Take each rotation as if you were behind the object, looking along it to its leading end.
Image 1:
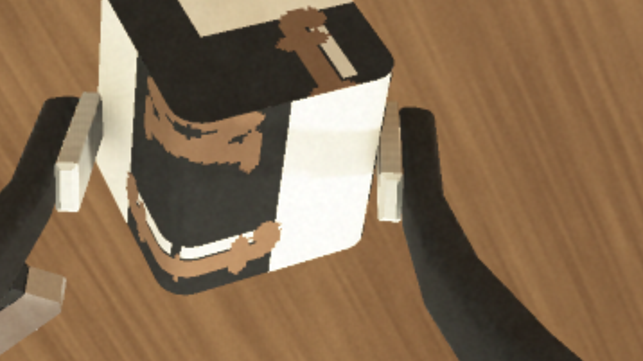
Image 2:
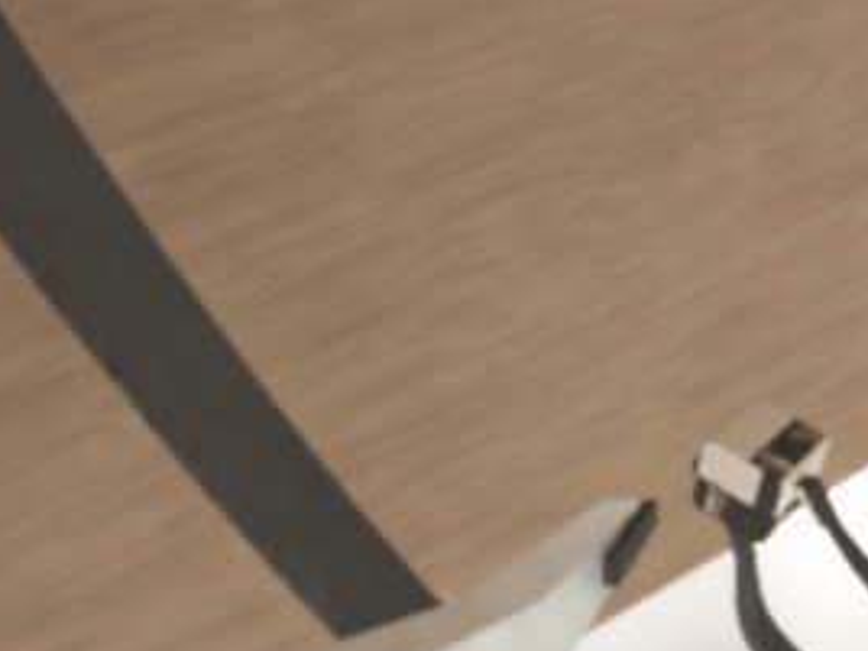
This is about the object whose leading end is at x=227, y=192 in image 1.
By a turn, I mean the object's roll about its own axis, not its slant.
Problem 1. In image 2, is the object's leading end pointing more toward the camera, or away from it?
toward

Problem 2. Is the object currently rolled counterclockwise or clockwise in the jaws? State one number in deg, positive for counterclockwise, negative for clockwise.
27
